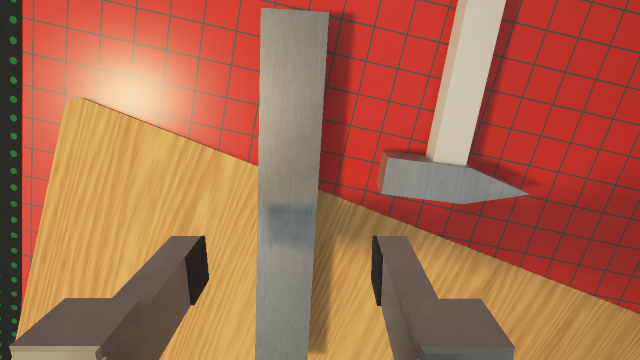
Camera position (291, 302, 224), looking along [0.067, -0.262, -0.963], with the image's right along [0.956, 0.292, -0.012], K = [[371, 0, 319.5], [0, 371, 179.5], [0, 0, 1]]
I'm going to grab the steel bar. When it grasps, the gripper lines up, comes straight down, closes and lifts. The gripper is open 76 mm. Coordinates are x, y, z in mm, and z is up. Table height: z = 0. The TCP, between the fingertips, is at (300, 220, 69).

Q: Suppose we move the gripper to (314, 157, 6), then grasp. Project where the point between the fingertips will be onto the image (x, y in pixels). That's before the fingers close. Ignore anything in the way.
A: (292, 300)

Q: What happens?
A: It swings in the fingers, since they grip too far from its center of mass.

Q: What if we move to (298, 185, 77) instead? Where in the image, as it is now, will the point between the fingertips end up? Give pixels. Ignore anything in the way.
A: (264, 329)

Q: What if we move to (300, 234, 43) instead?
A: (300, 211)
